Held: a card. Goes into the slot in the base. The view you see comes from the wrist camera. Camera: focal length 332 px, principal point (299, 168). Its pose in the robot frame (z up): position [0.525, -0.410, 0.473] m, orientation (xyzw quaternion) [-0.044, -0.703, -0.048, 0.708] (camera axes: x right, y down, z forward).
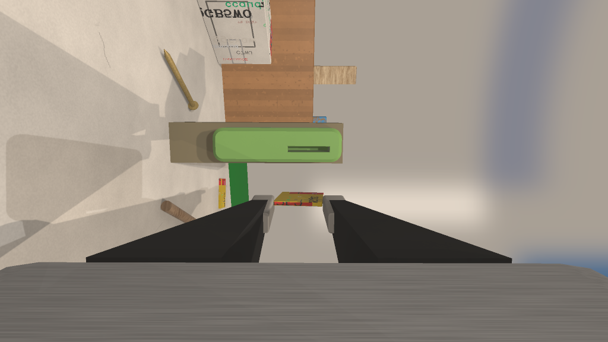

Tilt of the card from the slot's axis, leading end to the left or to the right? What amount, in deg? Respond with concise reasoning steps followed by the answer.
Leading end at (302, 193)
30 mm back along its center line: (297, 203)
If it were straight, that would be at (303, 207)
The difference has a component of 5.8 px to the left
At about 2.02 px/mm, that's 5.8 / 2.02 = 2.9 mm
Its back end leans asin(2.9 / 30) = 6° that way, so its leading end points to the right
Answer: right, 6 deg
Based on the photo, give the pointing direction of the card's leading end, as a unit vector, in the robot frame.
[-0.99, 0.05, 0.10]
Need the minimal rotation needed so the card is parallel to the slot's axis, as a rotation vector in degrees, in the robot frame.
[0, -5, 4]
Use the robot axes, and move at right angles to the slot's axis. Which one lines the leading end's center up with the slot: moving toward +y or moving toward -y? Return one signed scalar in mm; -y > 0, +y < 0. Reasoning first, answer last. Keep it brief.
Move to the right ≈ 3.6 mm, along [0.00, -0.01, 1.00]
Move toward the bottom of the picture ≈ -25.2 mm, along [-0.02, 1.00, 0.01]
y: 3.6 × -0.01 + -25.2 × 1.0 = -25.2 mm
Answer: 25.2
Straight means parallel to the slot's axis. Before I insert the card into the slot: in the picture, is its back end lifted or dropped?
Lifted
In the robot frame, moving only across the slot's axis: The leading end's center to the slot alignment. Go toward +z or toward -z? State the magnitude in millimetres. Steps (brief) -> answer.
Move to the right ≈ 3.6 mm, along [0.00, -0.01, 1.00]
Move toward the bottom of the picture ≈ -25.2 mm, along [-0.02, 1.00, 0.01]
z: 3.6 × 1.0 + -25.2 × 0.01 = 3.3 mm
Answer: +z, 3.3 mm
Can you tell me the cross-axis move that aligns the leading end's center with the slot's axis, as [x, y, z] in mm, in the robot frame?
[0.4, -25.2, 3.4]
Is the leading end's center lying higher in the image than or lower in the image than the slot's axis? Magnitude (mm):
lower, 25.2 mm
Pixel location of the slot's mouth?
(308, 149)
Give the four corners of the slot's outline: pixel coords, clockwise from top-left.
(287, 146), (329, 146), (329, 152), (287, 151)
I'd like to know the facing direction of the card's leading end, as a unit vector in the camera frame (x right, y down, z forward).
[0.09, -0.08, 0.99]
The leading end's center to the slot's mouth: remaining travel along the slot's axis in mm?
Can't tell exactly from nearly end-on: roughly 0 to 19 mm. A look from the side would settle it.
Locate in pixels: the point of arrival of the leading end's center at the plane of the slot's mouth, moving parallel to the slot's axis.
(302, 190)
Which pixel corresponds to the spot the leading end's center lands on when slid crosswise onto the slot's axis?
(309, 150)
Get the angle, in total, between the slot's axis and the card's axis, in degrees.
7 deg
